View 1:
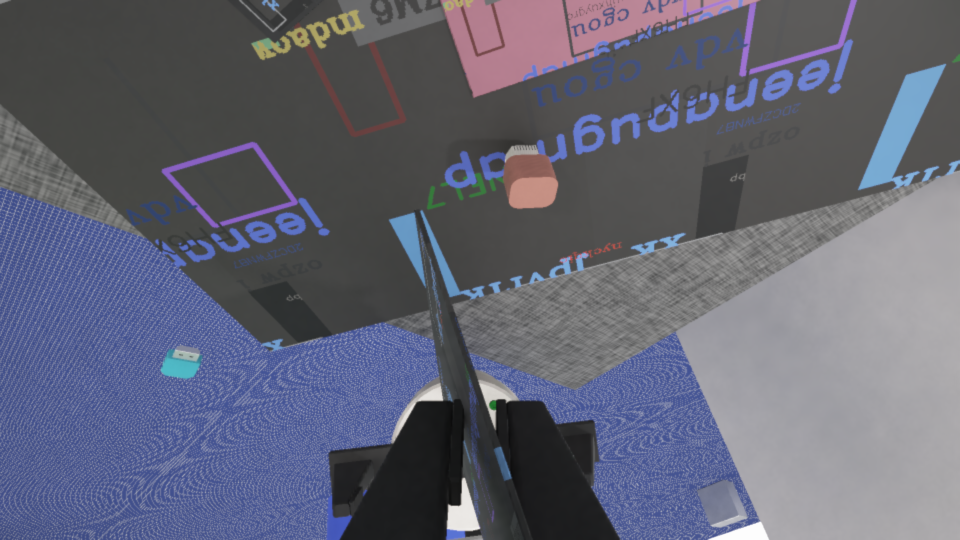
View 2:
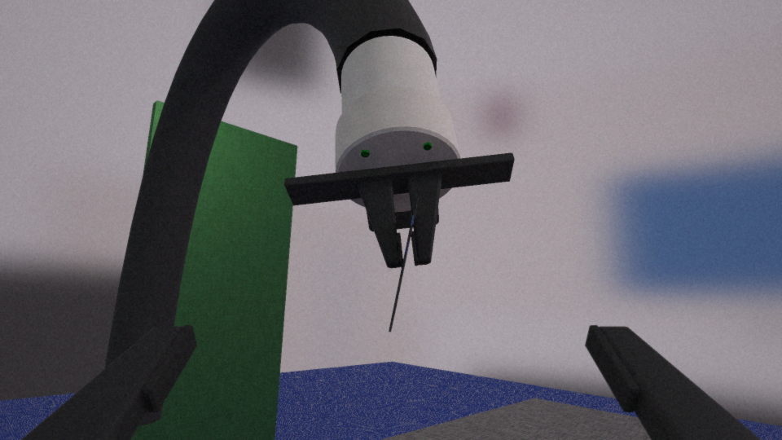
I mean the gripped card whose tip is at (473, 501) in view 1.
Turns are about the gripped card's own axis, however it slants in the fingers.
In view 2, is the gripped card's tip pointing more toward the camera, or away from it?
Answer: toward
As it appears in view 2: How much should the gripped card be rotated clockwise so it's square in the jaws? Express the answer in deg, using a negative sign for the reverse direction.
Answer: -18
